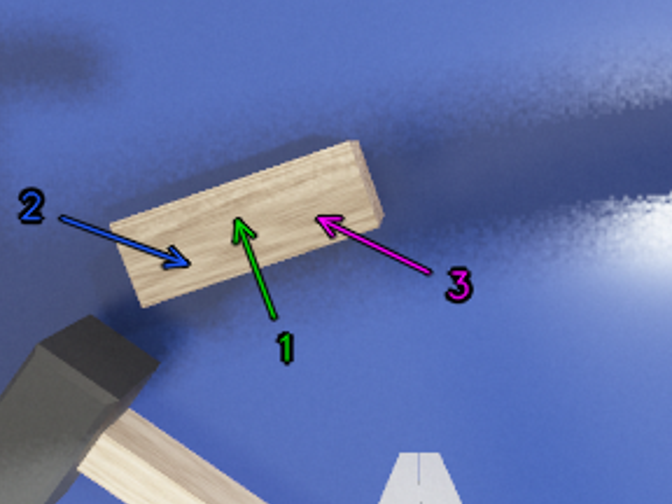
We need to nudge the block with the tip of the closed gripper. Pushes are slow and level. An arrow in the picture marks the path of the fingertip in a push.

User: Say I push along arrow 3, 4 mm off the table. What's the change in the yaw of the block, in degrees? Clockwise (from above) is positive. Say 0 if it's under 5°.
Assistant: -12
